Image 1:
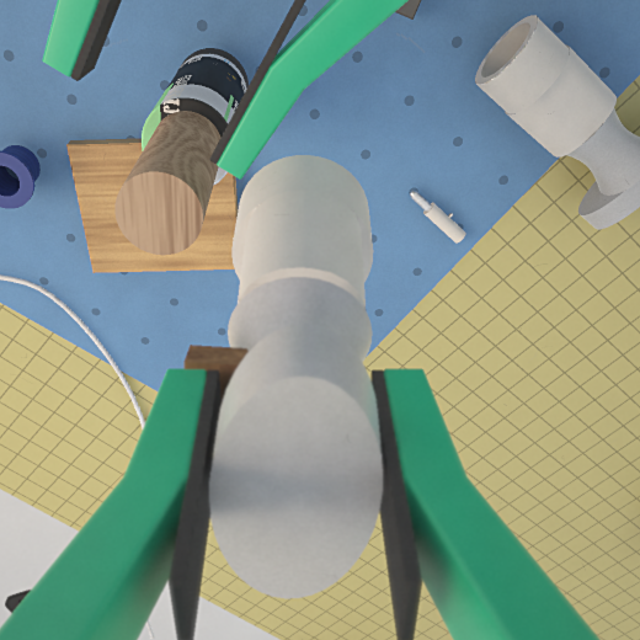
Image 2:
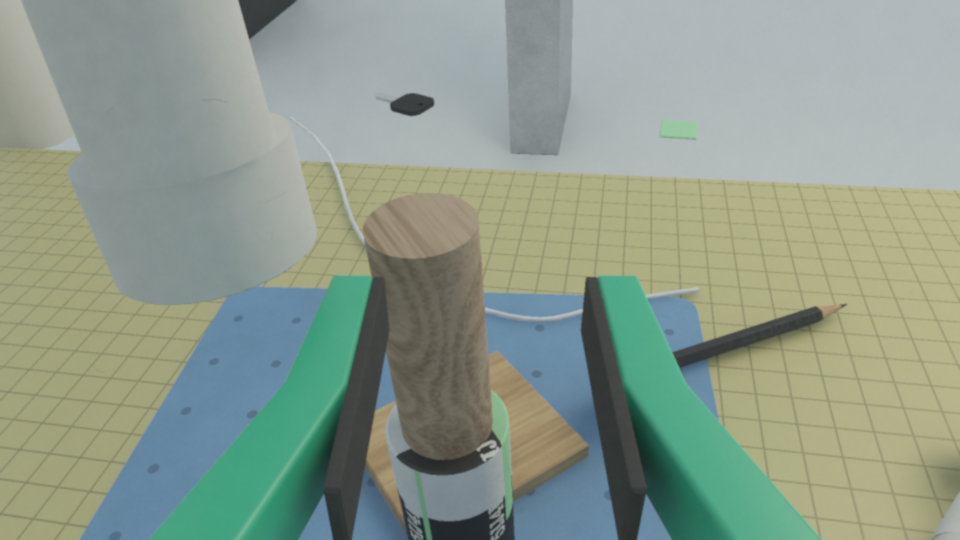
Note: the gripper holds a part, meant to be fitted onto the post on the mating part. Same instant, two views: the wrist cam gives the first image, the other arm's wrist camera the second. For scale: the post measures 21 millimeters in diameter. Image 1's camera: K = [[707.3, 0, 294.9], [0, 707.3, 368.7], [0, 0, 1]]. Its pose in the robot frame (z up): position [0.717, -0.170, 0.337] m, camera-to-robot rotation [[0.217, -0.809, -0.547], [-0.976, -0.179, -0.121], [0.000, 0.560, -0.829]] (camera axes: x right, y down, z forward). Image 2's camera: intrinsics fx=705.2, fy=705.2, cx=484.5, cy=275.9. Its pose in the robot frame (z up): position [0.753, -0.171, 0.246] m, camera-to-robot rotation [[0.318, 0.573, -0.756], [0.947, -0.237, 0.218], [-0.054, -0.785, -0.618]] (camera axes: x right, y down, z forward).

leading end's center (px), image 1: [303, 216]
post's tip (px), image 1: [159, 214]
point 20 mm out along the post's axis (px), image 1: [144, 250]
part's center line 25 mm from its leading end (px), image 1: [301, 279]
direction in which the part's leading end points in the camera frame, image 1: [0.02, -0.66, 0.75]
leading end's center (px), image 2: [219, 251]
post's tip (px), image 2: [420, 223]
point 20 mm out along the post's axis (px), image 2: [407, 121]
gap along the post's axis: 10.6 mm
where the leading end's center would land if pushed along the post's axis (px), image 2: [238, 306]
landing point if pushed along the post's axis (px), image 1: [303, 198]
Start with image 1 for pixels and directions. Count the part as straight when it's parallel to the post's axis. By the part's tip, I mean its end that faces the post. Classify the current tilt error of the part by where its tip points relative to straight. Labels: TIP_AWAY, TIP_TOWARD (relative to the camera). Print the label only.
TIP_TOWARD
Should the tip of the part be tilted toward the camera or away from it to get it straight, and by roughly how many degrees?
Away from the camera, 8°
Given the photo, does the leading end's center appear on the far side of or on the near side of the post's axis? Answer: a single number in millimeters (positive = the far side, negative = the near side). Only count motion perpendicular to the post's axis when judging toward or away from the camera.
-12.1
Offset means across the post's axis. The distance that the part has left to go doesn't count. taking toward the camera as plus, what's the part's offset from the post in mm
+12.1 mm
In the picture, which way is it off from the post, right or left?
right
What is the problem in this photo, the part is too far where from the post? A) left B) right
B
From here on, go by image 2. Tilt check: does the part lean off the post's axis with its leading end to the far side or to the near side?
near side
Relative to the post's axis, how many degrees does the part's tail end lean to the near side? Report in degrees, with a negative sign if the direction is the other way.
-8
